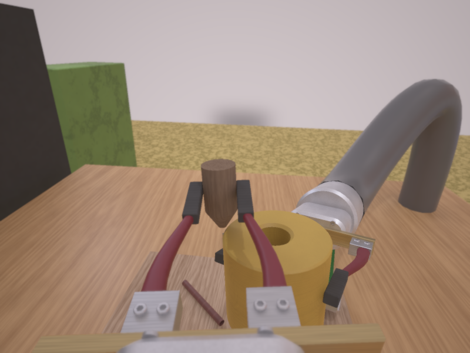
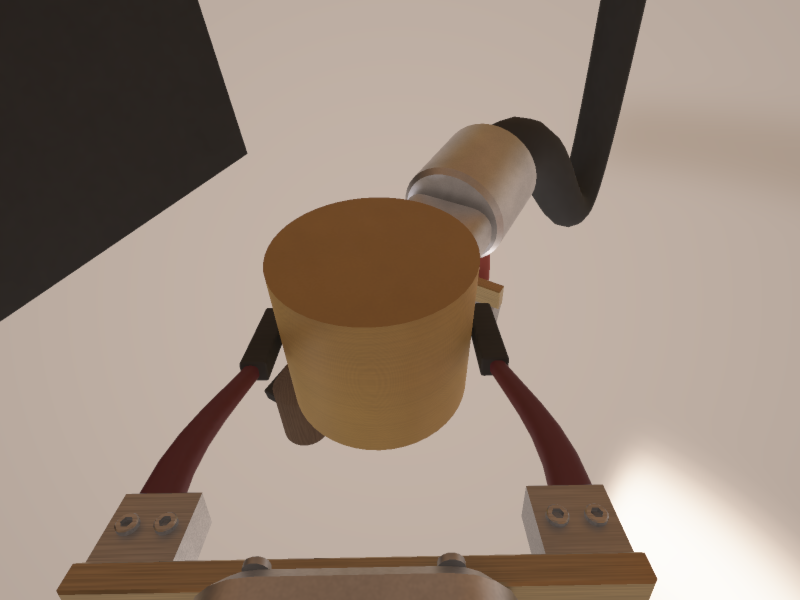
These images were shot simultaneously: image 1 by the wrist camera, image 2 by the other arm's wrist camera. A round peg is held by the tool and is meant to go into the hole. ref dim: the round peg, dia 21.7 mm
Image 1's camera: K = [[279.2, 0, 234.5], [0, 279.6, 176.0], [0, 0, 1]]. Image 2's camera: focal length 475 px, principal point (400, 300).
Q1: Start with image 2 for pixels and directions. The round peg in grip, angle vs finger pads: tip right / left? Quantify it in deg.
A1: 1 degree right
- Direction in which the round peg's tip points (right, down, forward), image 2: [0.00, -0.74, -0.67]
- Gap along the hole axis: 0.2 mm

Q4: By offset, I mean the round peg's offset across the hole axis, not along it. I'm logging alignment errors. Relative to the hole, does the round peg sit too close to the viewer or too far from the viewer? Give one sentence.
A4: It sits too far from the viewer.

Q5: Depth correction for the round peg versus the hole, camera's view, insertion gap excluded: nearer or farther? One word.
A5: nearer
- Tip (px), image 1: (222, 225)
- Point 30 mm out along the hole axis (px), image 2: (377, 421)
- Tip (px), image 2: (293, 365)

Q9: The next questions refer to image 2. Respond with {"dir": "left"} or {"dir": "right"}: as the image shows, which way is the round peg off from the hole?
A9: {"dir": "left"}

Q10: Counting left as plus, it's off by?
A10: 31.5 mm
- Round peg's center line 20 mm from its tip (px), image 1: (220, 199)
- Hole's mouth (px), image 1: (273, 233)
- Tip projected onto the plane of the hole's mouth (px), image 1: (222, 226)

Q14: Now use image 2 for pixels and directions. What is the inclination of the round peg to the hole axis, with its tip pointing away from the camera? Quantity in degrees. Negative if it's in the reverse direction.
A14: -1
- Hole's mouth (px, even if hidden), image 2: (374, 378)
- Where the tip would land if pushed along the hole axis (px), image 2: (293, 365)
